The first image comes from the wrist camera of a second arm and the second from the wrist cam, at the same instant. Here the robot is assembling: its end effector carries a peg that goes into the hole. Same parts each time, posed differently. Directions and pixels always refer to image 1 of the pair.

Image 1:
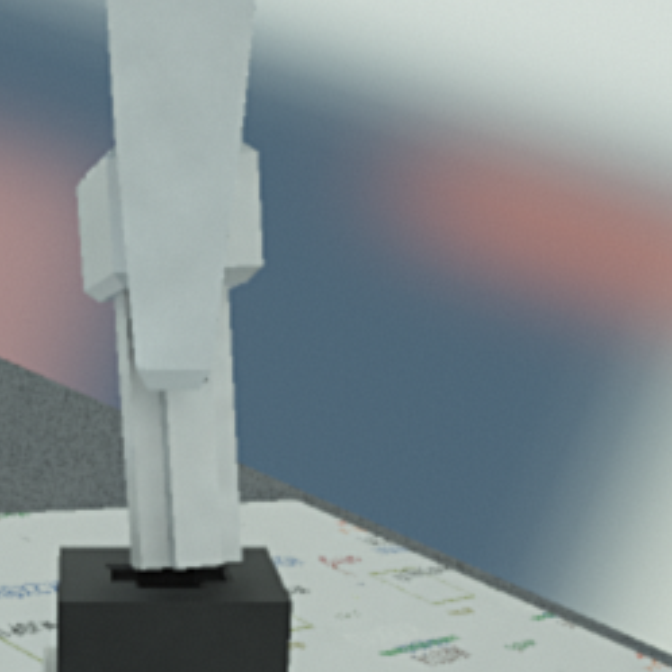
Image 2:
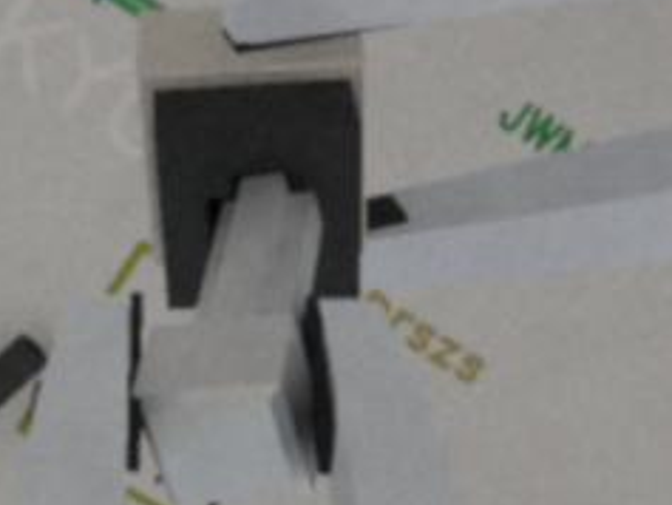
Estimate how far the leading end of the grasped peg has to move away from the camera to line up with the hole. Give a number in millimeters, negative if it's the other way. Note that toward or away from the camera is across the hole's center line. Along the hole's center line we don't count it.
1
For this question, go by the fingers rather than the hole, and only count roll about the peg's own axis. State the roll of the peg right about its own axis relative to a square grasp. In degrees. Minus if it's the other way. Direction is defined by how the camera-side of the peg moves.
17.0
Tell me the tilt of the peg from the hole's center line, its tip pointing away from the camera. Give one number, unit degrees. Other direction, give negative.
-10.3
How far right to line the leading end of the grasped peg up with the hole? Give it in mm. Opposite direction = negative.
-1

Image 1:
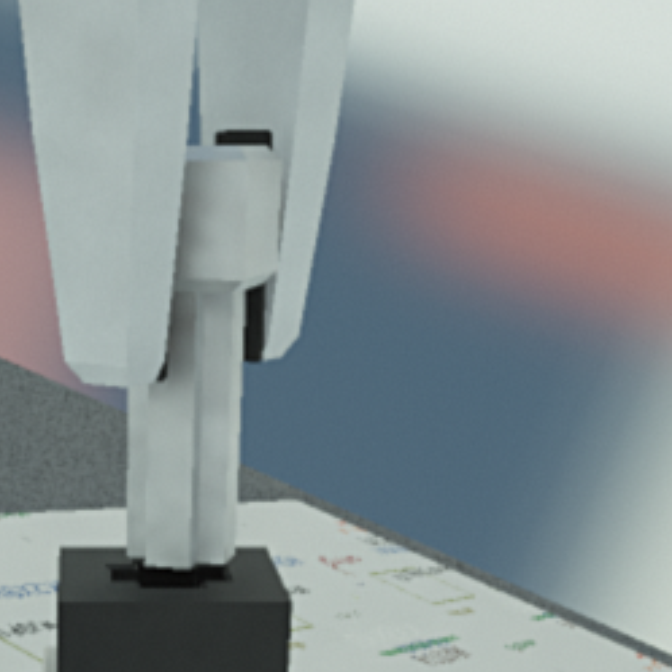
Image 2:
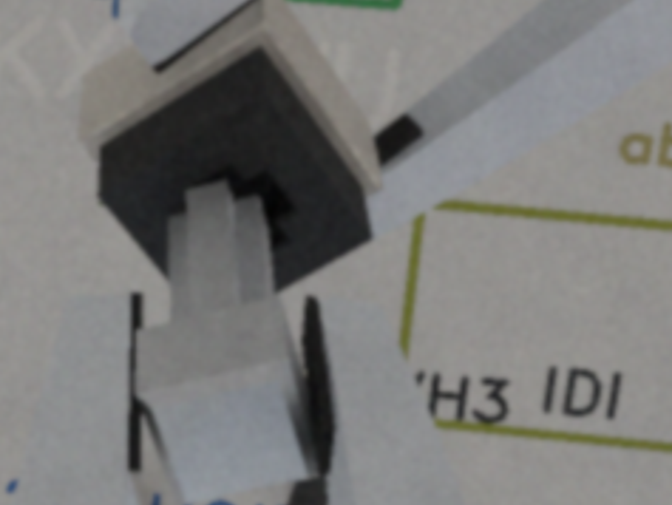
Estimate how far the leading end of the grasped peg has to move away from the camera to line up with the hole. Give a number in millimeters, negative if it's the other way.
-1
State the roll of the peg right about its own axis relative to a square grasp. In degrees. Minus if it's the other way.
17.6
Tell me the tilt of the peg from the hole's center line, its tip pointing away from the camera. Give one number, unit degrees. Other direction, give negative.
0.0
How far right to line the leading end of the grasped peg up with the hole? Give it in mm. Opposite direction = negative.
-1

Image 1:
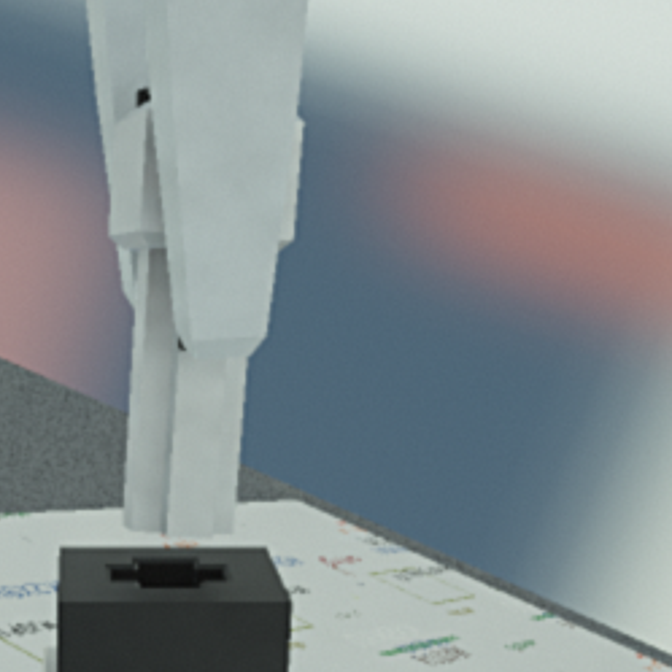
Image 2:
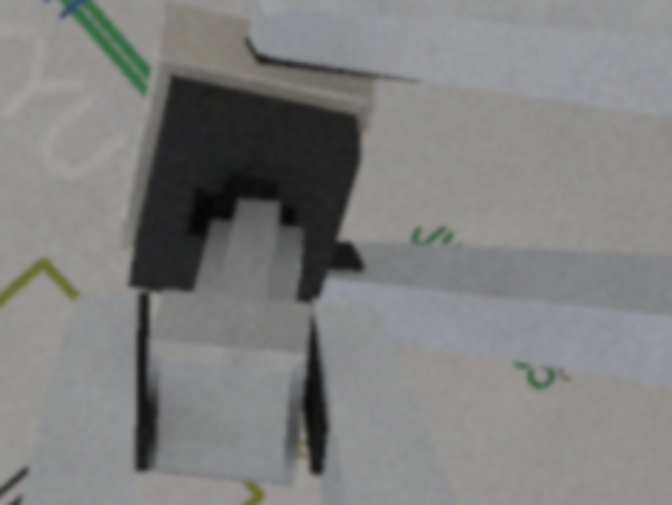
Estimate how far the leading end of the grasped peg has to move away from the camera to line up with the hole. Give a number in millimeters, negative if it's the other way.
1
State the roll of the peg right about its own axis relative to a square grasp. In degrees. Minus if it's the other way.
-0.5
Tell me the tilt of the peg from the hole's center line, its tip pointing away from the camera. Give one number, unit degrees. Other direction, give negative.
-5.3
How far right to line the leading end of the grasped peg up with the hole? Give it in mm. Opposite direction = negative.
-1

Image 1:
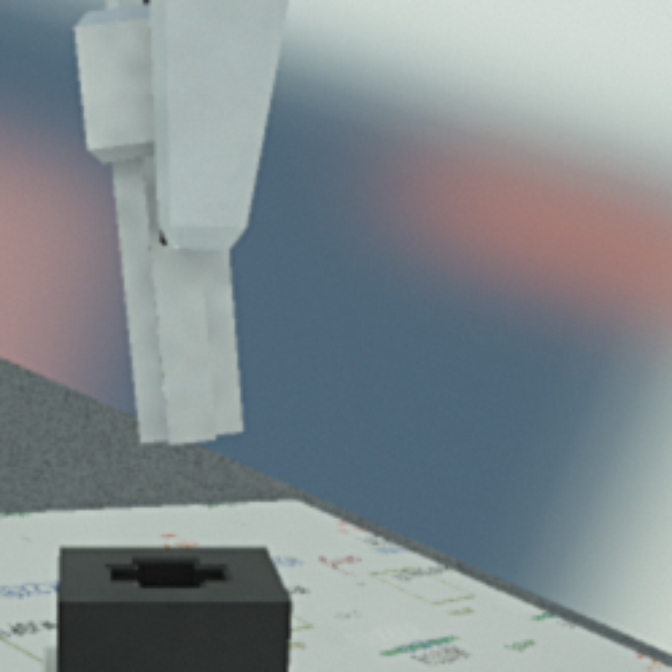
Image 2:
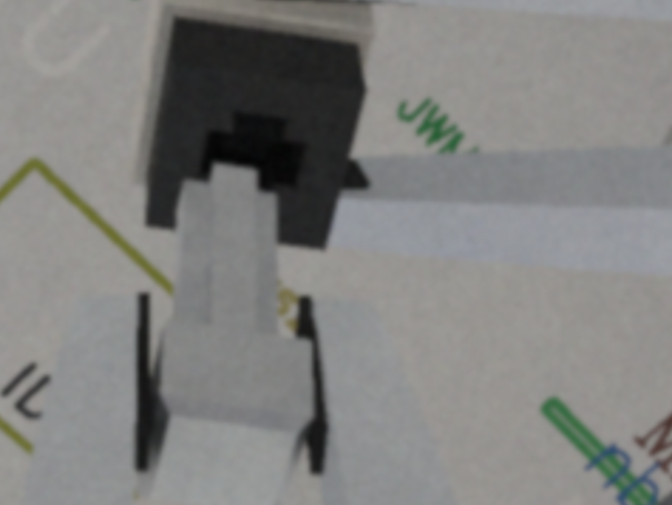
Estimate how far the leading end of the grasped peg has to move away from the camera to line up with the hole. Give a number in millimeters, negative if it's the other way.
-3
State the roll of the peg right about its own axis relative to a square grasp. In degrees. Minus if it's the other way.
-8.1
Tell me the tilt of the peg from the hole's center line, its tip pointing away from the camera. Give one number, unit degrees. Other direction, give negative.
-0.3
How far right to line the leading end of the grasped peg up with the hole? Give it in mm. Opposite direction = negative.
-2

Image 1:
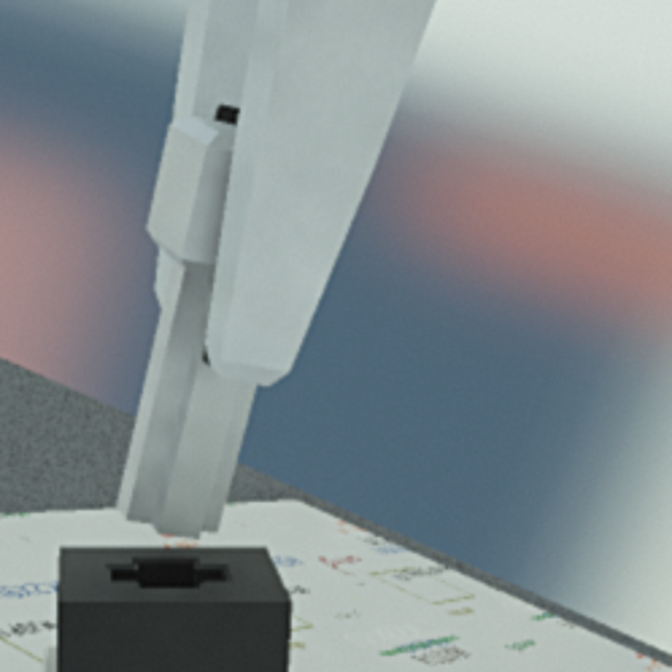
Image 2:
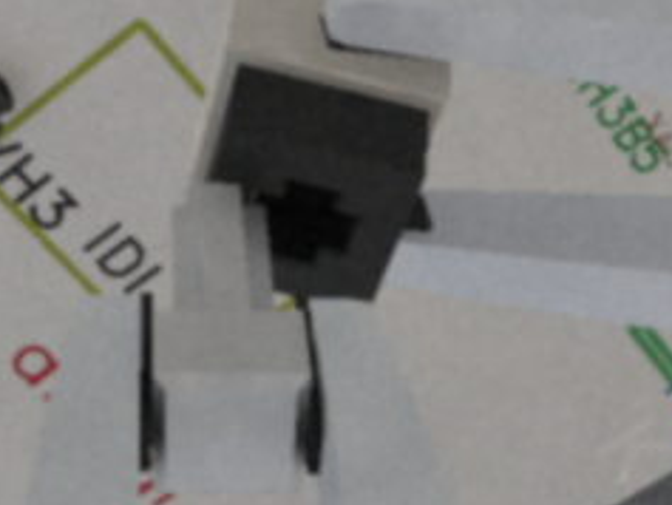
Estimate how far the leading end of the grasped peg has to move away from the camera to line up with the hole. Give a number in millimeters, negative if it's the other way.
-8
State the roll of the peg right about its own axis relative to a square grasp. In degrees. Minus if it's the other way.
1.3
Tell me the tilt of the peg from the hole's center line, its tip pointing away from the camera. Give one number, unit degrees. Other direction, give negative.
5.2
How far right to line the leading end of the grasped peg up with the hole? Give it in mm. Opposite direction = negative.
0

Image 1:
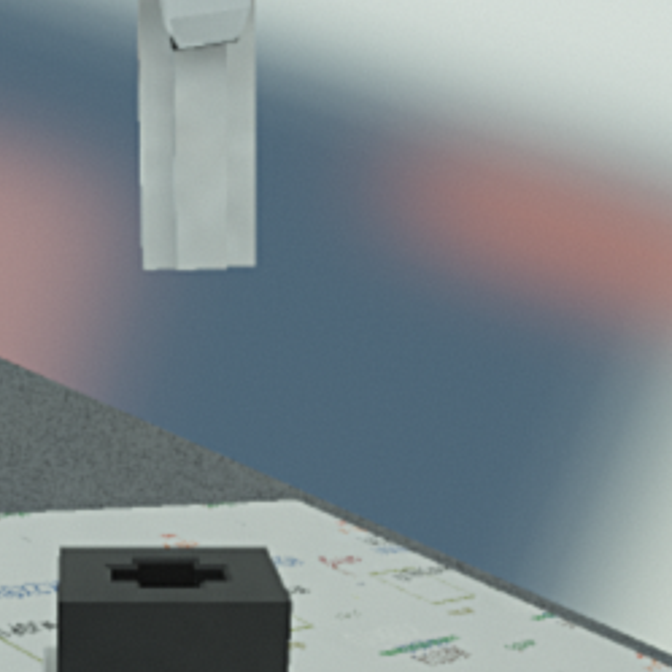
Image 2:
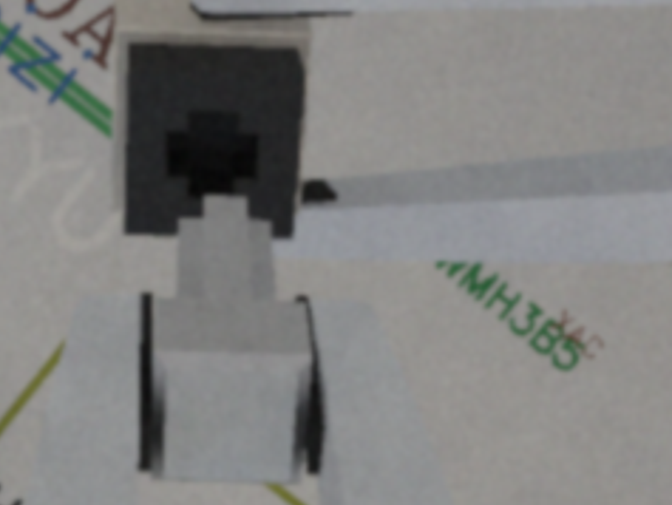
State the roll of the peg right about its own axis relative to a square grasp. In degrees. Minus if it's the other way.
0.0
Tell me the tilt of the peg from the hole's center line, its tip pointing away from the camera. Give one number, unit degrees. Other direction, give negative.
-1.2
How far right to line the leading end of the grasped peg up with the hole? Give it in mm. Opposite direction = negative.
-2
